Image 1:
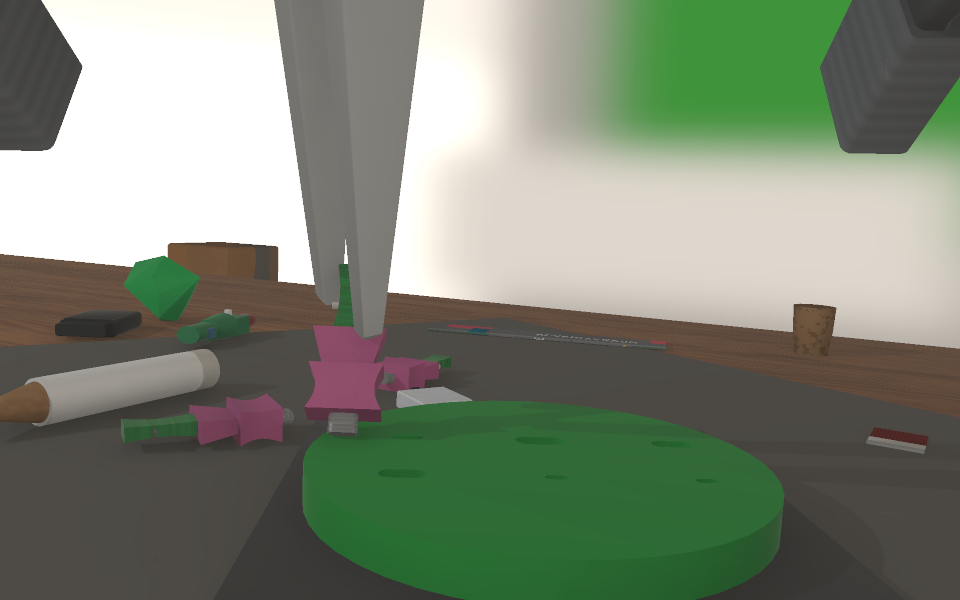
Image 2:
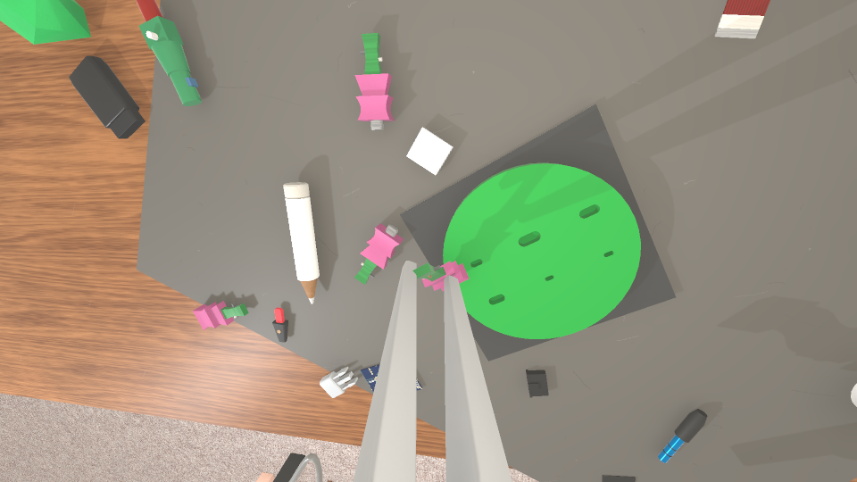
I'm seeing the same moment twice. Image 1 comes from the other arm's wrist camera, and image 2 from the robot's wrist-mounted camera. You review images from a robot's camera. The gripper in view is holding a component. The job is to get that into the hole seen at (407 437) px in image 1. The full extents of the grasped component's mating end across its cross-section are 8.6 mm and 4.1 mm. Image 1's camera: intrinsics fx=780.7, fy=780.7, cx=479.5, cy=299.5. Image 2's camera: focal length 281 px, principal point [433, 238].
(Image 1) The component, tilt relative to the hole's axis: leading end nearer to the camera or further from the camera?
Nearer

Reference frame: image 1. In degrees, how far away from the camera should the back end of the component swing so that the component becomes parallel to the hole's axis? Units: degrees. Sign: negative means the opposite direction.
-33

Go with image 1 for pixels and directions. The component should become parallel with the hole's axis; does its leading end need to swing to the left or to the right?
Right

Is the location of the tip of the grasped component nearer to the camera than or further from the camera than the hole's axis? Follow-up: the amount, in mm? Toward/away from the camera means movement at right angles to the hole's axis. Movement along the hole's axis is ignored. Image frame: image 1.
1.8 mm nearer

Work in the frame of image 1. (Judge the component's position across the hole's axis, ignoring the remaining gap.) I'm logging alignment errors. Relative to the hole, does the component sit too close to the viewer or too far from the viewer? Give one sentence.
It sits too close to the viewer.
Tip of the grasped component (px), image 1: [342, 434]
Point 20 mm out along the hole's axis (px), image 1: [409, 370]
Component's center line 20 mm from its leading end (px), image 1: [347, 369]
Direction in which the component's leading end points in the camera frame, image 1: [0.00, 0.90, -0.44]
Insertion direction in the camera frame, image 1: [-0.04, 0.99, 0.11]
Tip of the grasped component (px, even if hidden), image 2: [455, 278]
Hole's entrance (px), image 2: [476, 263]
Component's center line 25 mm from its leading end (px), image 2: [442, 275]
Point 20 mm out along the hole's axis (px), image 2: [475, 275]
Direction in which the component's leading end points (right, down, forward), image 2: [0.41, 0.20, 0.89]
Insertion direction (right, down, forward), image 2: [0.16, -0.31, 0.94]
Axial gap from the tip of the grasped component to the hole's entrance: 1.2 mm
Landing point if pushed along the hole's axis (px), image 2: [455, 277]
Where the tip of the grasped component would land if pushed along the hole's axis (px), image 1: [342, 438]
